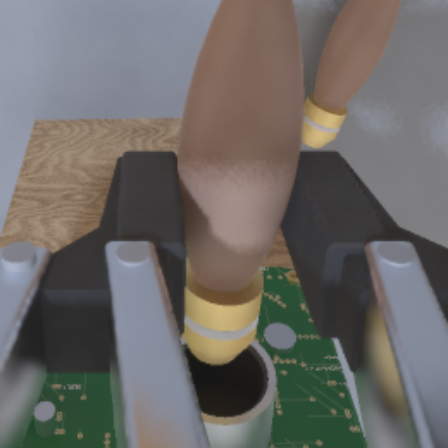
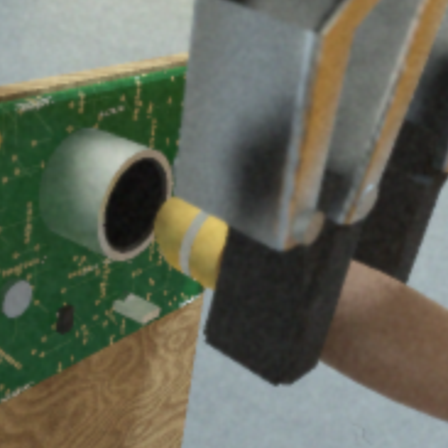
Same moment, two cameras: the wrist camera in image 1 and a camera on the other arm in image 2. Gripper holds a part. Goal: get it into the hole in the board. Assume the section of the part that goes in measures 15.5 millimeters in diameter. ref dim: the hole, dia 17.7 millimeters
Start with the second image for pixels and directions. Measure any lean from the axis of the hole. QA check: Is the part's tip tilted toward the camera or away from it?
The tip is tilted 2.1° away from the camera.
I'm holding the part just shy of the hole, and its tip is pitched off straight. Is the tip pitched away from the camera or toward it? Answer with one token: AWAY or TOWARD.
AWAY
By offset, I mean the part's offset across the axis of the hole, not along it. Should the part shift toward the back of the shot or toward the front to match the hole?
Toward the front
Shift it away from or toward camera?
Toward
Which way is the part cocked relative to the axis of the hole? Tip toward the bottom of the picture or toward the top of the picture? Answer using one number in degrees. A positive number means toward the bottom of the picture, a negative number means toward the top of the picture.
-5.3
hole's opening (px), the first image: (219, 372)
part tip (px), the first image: (212, 344)
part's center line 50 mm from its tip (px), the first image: (242, 119)
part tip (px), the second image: (171, 218)
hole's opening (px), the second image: (136, 205)
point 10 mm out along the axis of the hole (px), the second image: (177, 222)
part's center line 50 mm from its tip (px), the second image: (403, 345)
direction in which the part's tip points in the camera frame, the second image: [-0.72, -0.39, 0.57]
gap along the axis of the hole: 7 mm
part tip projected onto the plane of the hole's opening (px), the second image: (141, 206)
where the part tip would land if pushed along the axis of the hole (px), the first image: (211, 369)
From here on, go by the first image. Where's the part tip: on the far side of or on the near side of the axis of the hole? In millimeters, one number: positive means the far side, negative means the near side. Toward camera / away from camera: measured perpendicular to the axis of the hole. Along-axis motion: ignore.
0
